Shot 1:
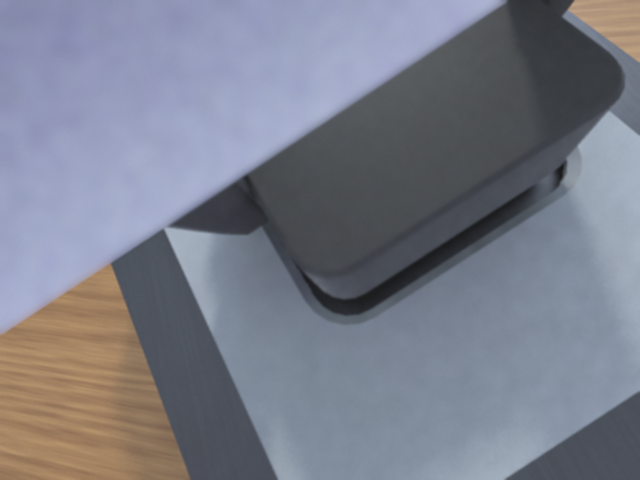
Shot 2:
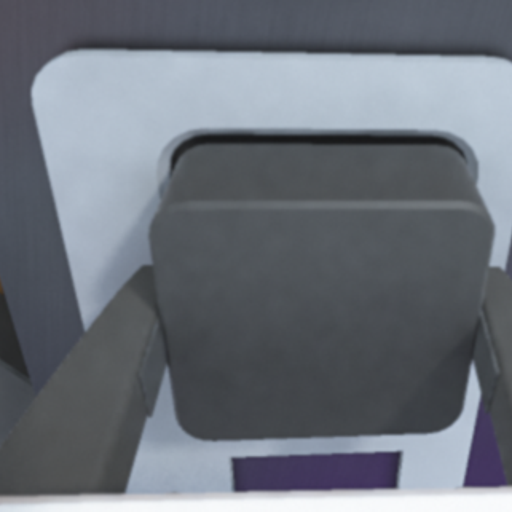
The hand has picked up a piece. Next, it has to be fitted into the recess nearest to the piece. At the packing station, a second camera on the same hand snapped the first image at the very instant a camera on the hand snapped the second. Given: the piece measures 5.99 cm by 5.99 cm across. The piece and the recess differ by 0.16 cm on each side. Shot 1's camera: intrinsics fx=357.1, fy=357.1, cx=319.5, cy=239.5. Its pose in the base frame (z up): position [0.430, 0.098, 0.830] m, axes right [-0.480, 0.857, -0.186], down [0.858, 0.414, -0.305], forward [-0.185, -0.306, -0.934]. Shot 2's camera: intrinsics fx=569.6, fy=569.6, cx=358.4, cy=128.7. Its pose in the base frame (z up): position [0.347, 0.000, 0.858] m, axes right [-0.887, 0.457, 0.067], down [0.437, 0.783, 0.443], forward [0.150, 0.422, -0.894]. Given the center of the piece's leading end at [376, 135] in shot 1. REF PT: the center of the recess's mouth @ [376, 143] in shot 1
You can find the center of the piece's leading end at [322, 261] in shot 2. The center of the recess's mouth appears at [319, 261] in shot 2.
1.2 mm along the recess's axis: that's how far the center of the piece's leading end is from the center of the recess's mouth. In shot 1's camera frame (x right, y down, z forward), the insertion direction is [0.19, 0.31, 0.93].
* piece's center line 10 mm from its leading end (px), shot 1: [374, 107]
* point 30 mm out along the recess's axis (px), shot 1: [369, 37]
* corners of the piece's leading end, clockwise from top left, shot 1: [221, 119], [406, 2], [572, 155], [337, 306]
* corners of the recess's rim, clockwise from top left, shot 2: [161, 136], [474, 138], [442, 358], [190, 364]
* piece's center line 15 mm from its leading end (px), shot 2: [323, 309]
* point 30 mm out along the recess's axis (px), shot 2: [320, 370]
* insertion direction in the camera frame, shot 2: [-0.07, -0.44, 0.89]
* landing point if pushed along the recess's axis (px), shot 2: [322, 257]
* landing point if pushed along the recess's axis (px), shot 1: [376, 138]
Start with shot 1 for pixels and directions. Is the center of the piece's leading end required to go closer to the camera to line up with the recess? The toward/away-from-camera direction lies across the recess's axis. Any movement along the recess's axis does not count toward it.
yes
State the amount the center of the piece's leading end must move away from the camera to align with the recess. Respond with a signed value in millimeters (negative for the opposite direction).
-1
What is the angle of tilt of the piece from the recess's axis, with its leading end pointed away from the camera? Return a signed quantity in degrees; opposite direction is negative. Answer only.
0
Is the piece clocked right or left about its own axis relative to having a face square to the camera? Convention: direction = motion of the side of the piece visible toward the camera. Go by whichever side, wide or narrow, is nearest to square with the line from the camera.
right
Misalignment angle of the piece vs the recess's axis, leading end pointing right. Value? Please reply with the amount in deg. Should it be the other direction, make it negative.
0
